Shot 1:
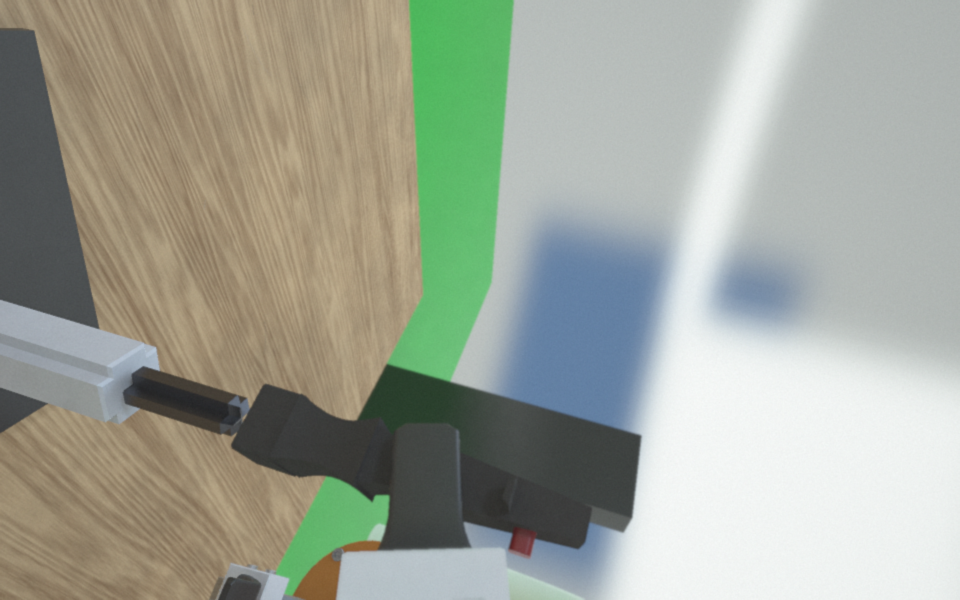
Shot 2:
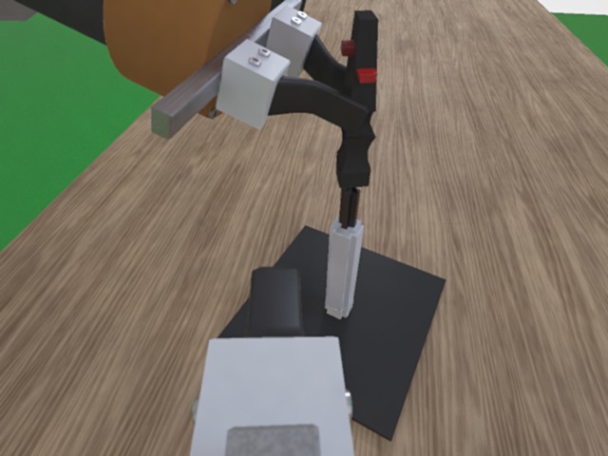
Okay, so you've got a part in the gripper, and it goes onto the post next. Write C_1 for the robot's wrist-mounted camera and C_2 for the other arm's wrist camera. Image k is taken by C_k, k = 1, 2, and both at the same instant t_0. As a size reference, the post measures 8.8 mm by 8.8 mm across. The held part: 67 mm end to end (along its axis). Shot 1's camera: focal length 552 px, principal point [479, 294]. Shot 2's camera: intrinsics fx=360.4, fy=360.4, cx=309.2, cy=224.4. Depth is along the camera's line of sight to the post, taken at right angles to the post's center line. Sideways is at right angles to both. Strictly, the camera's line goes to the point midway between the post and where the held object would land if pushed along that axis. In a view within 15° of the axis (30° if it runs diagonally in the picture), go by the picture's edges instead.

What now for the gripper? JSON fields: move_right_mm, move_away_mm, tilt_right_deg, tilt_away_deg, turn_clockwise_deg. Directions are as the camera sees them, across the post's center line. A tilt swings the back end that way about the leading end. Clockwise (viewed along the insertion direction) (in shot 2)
{"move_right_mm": 0.1, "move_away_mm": -0.1, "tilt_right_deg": 1, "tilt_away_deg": -1, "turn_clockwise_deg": 33}
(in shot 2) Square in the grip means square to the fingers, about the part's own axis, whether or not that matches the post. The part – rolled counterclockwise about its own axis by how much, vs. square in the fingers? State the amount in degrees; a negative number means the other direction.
20.3
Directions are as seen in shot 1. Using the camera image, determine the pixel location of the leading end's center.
[260, 424]
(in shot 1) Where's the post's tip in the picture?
[241, 418]
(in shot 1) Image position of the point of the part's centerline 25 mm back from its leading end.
[371, 460]
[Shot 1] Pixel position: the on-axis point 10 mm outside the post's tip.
[284, 431]
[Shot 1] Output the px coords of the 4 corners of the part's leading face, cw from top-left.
[263, 381], [287, 404], [256, 464], [228, 446]
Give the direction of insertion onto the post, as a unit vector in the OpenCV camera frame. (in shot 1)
[-0.96, -0.24, 0.18]
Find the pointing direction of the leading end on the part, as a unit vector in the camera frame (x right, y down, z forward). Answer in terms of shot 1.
[-0.95, -0.24, 0.20]
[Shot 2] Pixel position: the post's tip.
[351, 186]
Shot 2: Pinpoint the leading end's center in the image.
[351, 178]
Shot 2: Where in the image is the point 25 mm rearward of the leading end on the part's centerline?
[356, 129]
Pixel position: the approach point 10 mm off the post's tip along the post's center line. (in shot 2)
[352, 168]
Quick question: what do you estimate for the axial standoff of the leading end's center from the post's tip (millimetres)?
4
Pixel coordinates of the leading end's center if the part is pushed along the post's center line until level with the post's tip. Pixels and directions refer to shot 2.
[351, 186]
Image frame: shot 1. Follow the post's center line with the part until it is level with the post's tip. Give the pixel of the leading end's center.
[241, 418]
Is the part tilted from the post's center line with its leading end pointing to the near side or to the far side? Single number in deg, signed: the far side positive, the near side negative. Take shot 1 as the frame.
1.0
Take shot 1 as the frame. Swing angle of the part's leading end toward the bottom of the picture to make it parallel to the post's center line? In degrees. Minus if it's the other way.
0.4
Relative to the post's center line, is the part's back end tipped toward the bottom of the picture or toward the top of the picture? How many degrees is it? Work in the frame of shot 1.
0.4° down
